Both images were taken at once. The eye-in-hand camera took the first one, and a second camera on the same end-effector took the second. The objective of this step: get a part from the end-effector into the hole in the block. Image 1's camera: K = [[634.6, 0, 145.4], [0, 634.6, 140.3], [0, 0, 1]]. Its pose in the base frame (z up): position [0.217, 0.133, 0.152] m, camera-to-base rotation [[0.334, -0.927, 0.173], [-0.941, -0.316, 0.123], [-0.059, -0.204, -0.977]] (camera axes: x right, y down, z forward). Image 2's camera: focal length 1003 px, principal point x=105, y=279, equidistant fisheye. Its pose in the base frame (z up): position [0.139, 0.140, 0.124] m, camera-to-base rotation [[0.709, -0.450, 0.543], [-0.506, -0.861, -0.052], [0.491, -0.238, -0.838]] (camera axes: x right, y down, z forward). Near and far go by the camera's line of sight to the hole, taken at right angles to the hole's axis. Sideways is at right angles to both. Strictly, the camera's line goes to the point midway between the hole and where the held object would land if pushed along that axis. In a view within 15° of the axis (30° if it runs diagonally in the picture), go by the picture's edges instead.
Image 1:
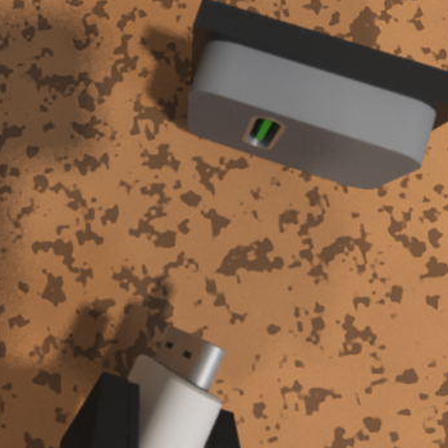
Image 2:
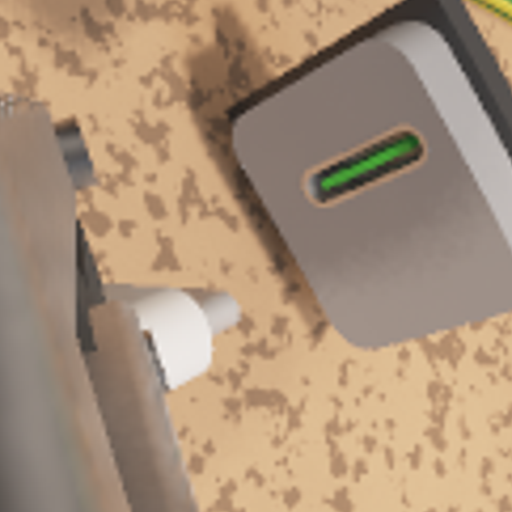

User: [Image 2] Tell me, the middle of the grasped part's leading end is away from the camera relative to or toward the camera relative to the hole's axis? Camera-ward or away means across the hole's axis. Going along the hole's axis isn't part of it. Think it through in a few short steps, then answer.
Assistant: Image 2: leading end at x=165, y=303, hole at x=361, y=168
Image 1: leading end at x=196, y=337, hole at x=262, y=133
Let g be the gap along the axis, d the offset away from image 2's camera, and s the offset downward in image 2
s ≈ -0.1 mm
In image 2 it looks 27.9 mm out along the axis: 0.66 g + 0.75 d = 27.9
In image 1 it looks 39.8 mm out along the axis: 0.97 g + 0.24 d - 0.02 s = 39.8
Solving: g = 40.7 mm, d = 1.4 mm
Answer: Away
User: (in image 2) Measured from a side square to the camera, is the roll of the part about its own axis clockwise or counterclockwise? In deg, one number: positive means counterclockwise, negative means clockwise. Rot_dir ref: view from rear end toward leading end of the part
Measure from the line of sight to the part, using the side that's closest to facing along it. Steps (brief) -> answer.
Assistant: Across its leading end, its midline runs from x=162, y=285 to x=169, y=320
Square to the camera, that would run from x=157, y=286 to x=173, y=319
So it's rolled about 21° clockwise
Answer: -21
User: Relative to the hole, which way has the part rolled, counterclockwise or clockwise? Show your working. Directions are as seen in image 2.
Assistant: Across its leading end, its midline runs from x=162, y=285 to x=169, y=320
Matched to the hole, that would run from x=157, y=286 to x=173, y=319
So it's rolled about 19° clockwise
Answer: Clockwise
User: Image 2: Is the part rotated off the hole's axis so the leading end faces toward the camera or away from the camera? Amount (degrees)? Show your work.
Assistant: Leading end at x=165, y=303
10 mm back along its center line: x=105, y=332
If it were straight, that would be at x=105, y=344
The difference has a component of 5.5 px toward the camera
At about 4.59 px/mm, that's 5.5 / 4.59 = 1.2 mm
Its rear end leans asin(1.2 / 10) = 7° that way, so its leading end points away from the camera
Answer: Away, 7°
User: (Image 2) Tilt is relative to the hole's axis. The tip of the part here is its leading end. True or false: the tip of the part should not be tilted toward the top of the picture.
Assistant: False
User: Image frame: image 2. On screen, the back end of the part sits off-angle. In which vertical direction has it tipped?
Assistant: Up
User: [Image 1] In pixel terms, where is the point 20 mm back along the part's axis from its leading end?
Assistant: x=147, y=441
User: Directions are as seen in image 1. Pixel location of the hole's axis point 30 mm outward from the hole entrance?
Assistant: x=214, y=281
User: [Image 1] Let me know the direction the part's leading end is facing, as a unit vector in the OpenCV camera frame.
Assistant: [0.45, -0.85, 0.26]
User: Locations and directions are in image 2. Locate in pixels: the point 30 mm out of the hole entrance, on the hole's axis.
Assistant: x=229, y=260
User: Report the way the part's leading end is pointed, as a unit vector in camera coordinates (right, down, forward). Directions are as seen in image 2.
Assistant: [0.71, -0.31, 0.63]
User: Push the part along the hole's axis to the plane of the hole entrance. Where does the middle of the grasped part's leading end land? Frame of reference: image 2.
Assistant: x=356, y=171
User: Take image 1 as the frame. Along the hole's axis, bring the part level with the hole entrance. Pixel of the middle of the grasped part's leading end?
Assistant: x=262, y=135
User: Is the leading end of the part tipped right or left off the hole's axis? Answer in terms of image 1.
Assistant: Right
